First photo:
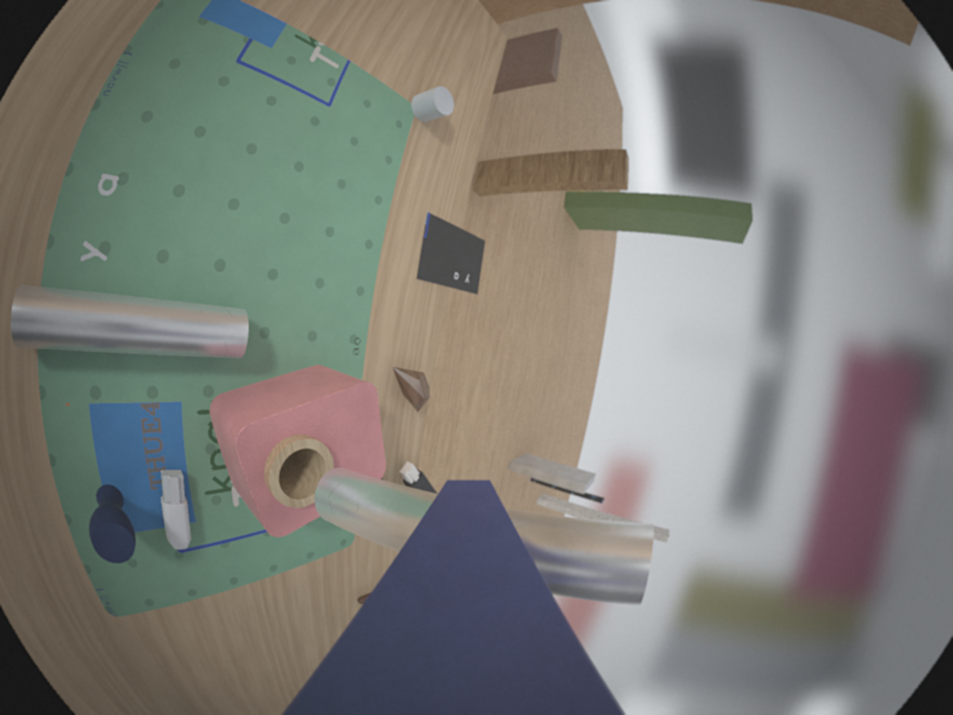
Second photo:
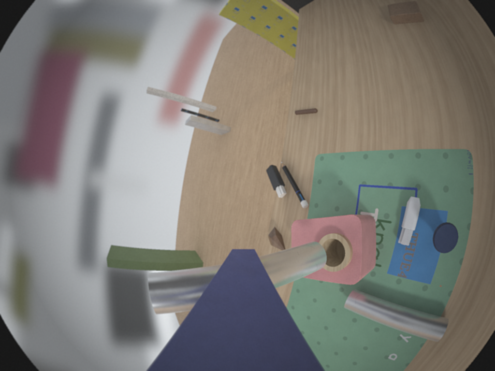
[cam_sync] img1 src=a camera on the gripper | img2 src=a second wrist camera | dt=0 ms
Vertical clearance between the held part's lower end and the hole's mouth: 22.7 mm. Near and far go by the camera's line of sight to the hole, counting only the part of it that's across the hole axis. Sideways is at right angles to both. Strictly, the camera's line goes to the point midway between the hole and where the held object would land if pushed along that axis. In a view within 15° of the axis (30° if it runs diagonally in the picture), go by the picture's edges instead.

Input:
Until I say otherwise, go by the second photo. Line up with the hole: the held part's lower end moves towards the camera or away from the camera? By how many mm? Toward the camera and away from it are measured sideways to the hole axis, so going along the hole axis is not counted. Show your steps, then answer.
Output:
The second photo: leading end at [315, 255], hole at [332, 252]
The first photo: leading end at [337, 495], hole at [303, 474]
Let g be the gap along the axis, d the offset away from the second photo's camera, and s the offset downward in the second photo
s ≈ -1.9 mm
In the second photo it looks 13.8 mm out along the axis: 0.5 g + 0.86 d + 0.01 s = 13.8
In the first photo it looks -2.3 mm across the axis (down is positive): -0.97 d - 0.22 s = -2.3
Solving: g = 22.8 mm, d = 2.8 mm
Final answer: Towards, 2.8 mm
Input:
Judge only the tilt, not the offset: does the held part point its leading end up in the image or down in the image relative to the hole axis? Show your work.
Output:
Leading end at [315, 255]
50 mm back along its center line: [260, 274]
If it were straight, that would be at [266, 266]
The difference has a component of 6.9 px down in the image
At about 1.56 px/mm, that's 6.9 / 1.56 = 4.4 mm
Its rear end leans asin(4.4 / 50) = 5° that way, so its leading end points up in the image
Final answer: Up
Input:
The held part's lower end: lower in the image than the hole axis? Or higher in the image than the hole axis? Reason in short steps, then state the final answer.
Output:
Leading end at [315, 255], hole at [332, 252]
Gap along the axis ≈ 22.7 mm
Pushed straight in, it lands at [329, 251]
Its miss has a component of 2.1 px up in the image
Scale that way ≈ 1.09 px/mm
Offset = 2.1 / 1.09 = 1.9 mm
Final answer: Higher
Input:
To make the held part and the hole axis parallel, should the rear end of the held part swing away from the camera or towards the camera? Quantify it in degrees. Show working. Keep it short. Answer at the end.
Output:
Leading end at [315, 255]
50 mm back along its center line: [260, 274]
If it were straight, that would be at [266, 266]
The difference has a component of 8.7 px away from the camera
At about 1.0 px/mm, that's 8.7 / 1.0 = 8.7 mm
Its rear end leans asin(8.7 / 50) = 10° that way, so its leading end points towards the camera
Final answer: Towards, 10 deg
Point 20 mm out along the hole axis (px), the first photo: [326, 493]
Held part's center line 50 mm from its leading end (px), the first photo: [437, 529]
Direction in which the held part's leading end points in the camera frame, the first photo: [-0.91, 0.01, 0.43]
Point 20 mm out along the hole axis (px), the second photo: [320, 256]
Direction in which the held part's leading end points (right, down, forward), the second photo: [0.88, -0.02, 0.47]
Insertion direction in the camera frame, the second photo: [0.82, 0.15, 0.56]
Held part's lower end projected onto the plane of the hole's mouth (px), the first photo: [309, 473]
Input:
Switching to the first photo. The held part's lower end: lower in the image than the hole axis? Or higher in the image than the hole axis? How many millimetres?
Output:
Higher, 2.3 mm
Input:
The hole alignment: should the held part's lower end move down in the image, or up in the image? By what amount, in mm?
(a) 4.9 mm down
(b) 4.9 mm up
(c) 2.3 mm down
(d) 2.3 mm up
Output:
c
